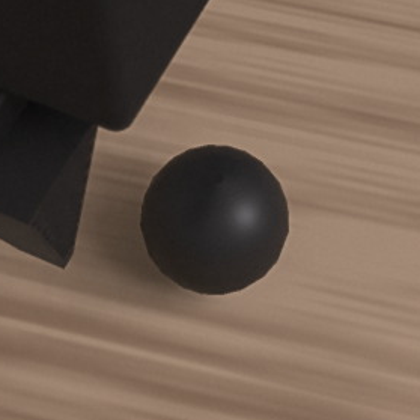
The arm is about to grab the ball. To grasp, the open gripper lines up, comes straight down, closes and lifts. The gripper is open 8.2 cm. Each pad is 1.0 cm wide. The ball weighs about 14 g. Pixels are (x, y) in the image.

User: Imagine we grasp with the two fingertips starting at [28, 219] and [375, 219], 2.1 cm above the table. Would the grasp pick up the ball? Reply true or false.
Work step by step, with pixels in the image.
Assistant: Way in: clear.
The fingers overlap it by 1.4 cm from their tips.
Width at the pads: 3.4 cm
Once gripped, the pads press on it about 10° from head-on.
Weight: about 14 g
Center of mass: [214, 220], 0.2 cm horizontally from the middle of where it's gripped
The pads can hold that.
Answer: true
